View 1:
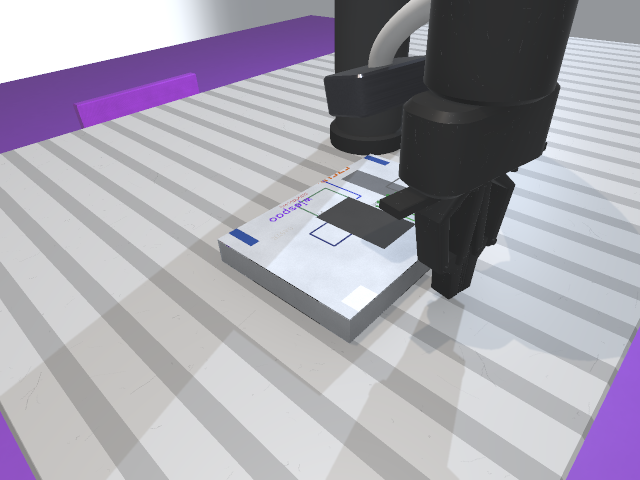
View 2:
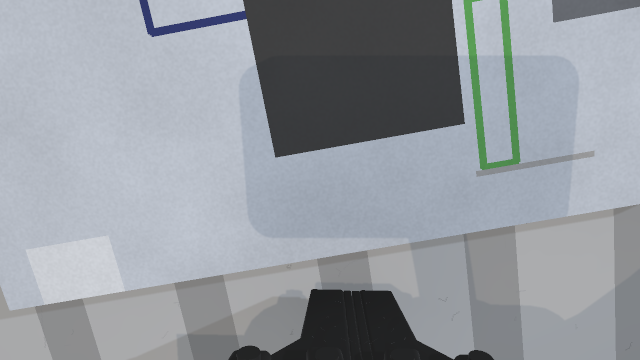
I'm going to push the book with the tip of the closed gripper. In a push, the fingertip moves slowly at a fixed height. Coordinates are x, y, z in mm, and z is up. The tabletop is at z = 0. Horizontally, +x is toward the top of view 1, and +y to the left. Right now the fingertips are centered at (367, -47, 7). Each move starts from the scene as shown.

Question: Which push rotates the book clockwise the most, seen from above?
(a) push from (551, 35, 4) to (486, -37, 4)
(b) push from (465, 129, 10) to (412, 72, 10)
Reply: (a)
